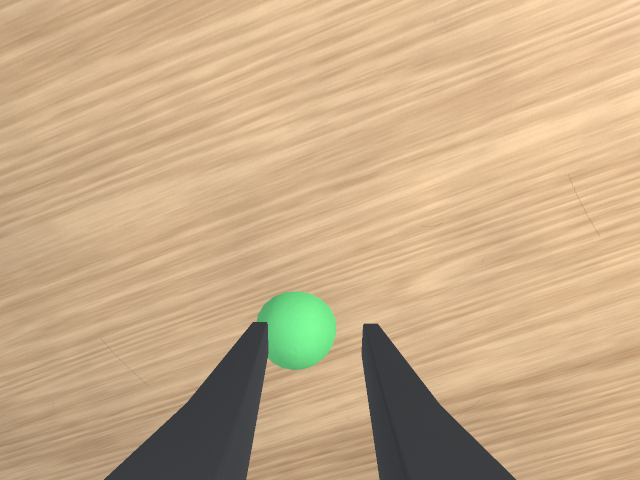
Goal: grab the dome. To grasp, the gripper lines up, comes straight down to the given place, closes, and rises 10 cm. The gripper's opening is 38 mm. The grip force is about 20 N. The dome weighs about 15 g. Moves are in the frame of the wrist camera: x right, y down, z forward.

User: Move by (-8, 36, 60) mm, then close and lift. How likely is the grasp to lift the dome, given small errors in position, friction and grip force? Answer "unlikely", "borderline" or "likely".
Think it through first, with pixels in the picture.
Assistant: Open fingertips: (268, 376) and (336, 377)
Their height above the table: 13 mm
Way in: clear.
The fingers overlap it by 4 mm from their tips.
They only catch its edge, so the first finger pushes it aside.
Answer: unlikely

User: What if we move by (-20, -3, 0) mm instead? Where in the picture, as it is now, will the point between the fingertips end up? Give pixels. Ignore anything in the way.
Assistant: (264, 331)

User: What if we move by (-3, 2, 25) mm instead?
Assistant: (310, 328)

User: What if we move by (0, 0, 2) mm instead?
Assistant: (314, 336)
